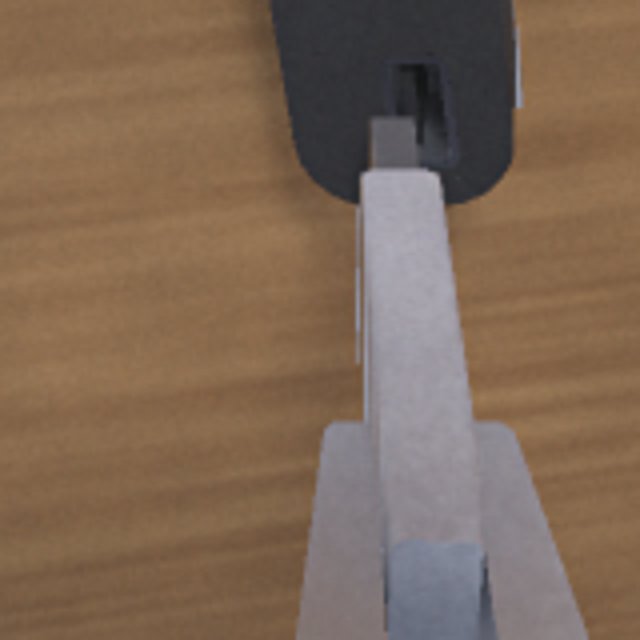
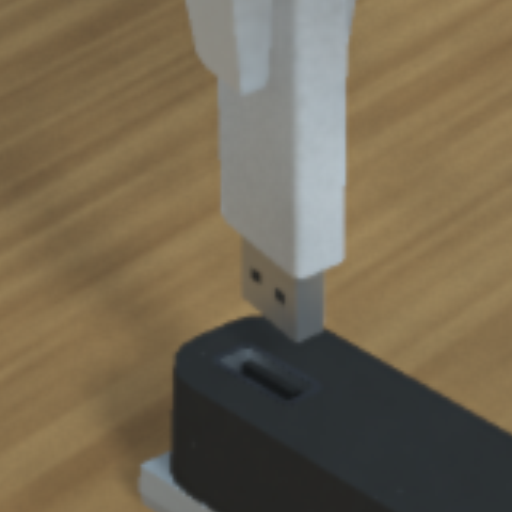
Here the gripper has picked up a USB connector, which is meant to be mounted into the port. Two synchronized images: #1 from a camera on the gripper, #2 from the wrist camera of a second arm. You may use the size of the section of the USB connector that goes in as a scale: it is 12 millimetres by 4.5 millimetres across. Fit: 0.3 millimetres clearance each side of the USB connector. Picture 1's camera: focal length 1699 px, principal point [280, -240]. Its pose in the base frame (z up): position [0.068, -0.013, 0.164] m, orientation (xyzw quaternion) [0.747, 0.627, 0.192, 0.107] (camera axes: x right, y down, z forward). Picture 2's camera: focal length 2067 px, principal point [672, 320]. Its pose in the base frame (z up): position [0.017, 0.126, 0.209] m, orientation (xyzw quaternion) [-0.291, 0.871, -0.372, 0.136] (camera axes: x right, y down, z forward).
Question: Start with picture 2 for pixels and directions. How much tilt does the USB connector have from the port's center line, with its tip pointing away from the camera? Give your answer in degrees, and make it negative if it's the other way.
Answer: 7.5
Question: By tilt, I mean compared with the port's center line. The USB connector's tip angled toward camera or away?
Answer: away
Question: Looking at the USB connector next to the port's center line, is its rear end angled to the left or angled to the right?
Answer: Left
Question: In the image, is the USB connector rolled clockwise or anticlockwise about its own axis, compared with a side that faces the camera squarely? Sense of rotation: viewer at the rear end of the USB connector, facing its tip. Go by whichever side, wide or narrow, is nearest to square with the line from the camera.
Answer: Anticlockwise
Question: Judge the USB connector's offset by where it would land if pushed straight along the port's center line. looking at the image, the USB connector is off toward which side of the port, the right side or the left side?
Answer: the right side
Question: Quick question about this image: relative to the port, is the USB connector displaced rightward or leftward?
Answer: It's displaced rightward.
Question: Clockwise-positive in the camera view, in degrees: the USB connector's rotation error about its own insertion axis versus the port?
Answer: 8.4°
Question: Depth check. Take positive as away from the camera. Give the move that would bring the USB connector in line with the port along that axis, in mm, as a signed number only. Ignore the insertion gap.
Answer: -2
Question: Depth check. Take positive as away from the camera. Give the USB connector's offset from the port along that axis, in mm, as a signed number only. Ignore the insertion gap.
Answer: +2
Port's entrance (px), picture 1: [420, 113]
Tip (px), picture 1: [389, 166]
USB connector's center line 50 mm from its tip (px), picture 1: [428, 573]
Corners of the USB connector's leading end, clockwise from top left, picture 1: [369, 115], [414, 116], [409, 215], [365, 214]
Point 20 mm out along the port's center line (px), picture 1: [408, 245]
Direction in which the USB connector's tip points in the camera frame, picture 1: [0.00, -0.38, 0.92]
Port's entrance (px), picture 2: [267, 373]
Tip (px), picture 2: [282, 314]
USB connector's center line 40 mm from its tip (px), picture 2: [280, 48]
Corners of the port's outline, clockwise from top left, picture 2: [218, 360], [247, 346], [316, 387], [287, 401]
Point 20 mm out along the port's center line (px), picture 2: [275, 239]
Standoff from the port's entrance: 8 mm
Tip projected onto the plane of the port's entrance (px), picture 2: [279, 364]
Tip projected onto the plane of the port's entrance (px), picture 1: [394, 118]
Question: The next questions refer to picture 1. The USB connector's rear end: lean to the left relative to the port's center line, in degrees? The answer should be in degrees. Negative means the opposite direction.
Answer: -7.1
